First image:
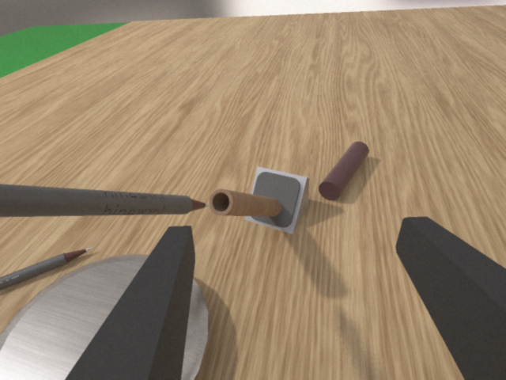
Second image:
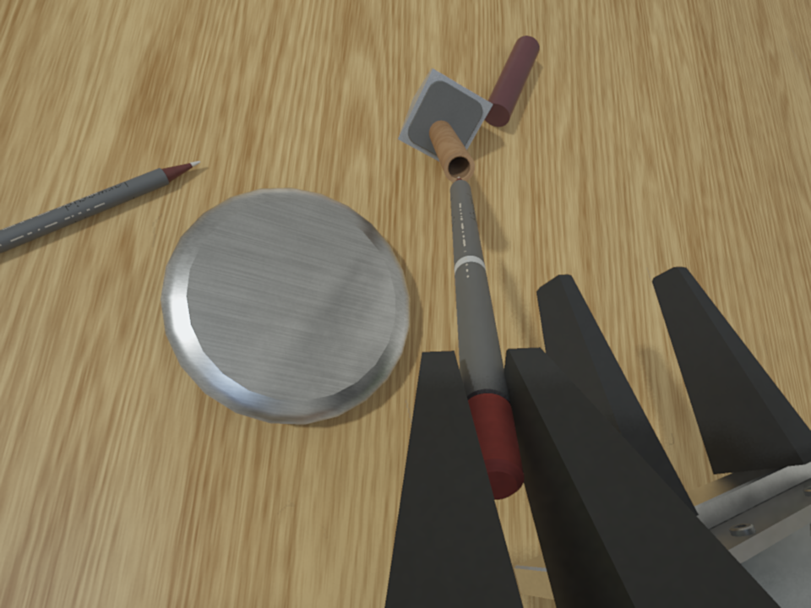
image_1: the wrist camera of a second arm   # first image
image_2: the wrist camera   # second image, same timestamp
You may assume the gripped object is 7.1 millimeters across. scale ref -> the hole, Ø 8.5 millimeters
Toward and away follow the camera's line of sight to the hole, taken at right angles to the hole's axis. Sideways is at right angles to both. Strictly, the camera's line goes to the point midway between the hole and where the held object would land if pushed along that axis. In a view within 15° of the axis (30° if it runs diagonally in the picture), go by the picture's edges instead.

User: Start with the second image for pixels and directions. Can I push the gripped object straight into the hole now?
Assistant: No. Tilt the gripped object's rear end 5° right and 3° away from the camera, pivoting on its leading end. Move the gripped object 1.8 mm right and 0.7 mm toward the camera. Then slide it straight in.
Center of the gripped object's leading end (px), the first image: (209, 205)
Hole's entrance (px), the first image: (220, 202)
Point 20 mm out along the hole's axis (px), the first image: (196, 199)
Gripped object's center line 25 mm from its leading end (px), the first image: (167, 204)
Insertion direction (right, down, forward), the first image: [0.39, 0.08, 0.92]
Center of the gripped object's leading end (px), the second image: (458, 177)
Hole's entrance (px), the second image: (459, 168)
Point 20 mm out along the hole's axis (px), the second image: (467, 182)
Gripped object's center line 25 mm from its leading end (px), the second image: (461, 198)
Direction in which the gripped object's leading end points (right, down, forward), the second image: [0.06, -0.50, 0.87]
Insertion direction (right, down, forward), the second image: [-0.04, -0.50, 0.87]
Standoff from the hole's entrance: 8.3 mm
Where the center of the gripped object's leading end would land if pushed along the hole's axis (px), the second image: (456, 171)
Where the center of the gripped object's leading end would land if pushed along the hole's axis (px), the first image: (218, 206)
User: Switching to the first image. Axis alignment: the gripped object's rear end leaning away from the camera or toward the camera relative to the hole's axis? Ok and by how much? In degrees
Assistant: 6° away
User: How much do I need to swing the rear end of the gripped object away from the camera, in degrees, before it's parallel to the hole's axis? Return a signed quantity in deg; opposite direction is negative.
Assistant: -6
